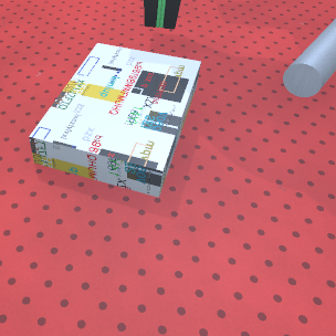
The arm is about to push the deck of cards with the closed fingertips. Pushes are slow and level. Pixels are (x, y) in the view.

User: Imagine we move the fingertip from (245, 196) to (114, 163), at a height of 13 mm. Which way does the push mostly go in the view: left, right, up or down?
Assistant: left

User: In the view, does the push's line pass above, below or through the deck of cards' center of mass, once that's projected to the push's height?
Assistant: Below it

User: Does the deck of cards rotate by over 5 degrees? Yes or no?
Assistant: Yes
